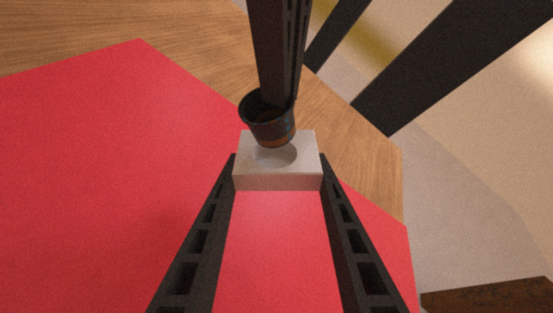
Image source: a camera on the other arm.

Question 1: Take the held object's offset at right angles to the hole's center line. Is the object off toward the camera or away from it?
away
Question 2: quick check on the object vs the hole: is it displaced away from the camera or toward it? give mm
away from the camera, 6.2 mm
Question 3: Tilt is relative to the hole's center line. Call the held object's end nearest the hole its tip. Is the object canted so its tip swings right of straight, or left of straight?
Right
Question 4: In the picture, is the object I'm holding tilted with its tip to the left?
No
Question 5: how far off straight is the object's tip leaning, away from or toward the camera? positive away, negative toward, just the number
+11°
